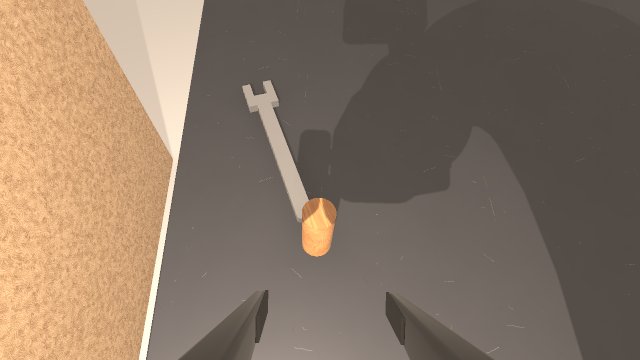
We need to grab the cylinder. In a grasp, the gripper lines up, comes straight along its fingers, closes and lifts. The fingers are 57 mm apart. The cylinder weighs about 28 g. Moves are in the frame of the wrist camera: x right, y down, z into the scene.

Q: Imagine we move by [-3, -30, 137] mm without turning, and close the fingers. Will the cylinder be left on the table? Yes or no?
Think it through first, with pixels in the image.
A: Open fingertips: [288, 211] and [351, 213]
Their height above the table: 55 mm
Way in: clear.
The fingers overlap it by 18 mm from their tips.
Width at the pads: 29 mm
Once gripped, the pads press on it head-on.
Weight: about 28 g
Center of mass: [317, 228]
The pads can hold that.
Answer: No
